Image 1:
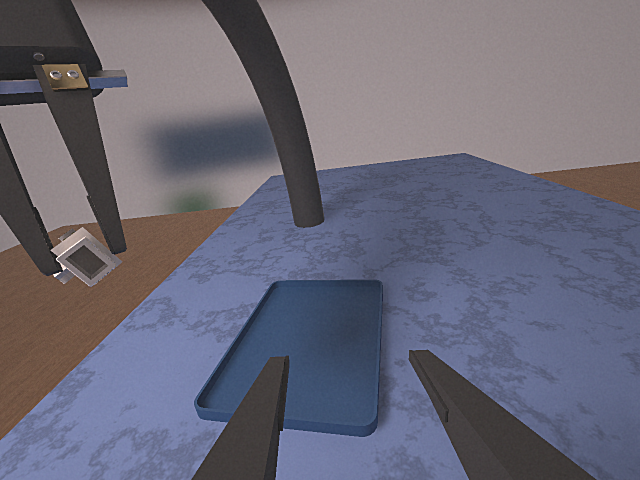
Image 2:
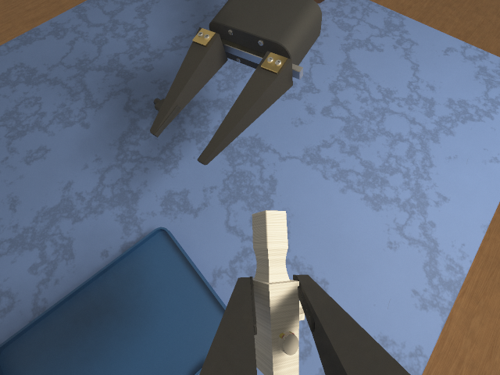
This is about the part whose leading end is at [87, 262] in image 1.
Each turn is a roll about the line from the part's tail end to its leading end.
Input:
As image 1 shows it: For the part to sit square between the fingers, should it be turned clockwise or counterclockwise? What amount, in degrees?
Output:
24° clockwise
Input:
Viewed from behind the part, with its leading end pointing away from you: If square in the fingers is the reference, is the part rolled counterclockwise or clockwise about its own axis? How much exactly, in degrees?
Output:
24° clockwise
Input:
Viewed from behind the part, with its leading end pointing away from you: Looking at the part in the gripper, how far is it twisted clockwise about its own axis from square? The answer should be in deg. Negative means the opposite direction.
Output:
+24
